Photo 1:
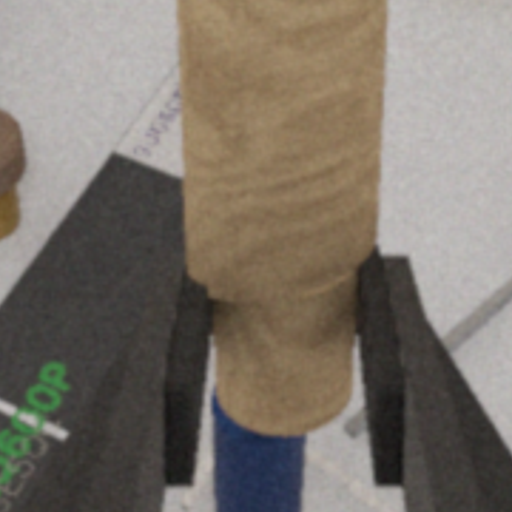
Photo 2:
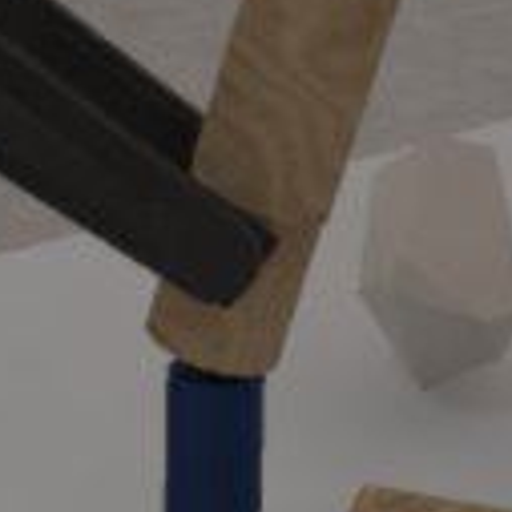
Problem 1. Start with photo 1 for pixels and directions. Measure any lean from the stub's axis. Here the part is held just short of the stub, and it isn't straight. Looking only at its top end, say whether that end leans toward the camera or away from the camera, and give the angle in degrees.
Away from the camera, 15°

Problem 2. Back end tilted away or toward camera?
away

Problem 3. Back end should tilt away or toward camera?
toward

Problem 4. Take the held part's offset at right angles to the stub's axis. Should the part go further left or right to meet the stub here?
left

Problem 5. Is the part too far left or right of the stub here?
right

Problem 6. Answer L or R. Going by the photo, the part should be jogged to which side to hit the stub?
L
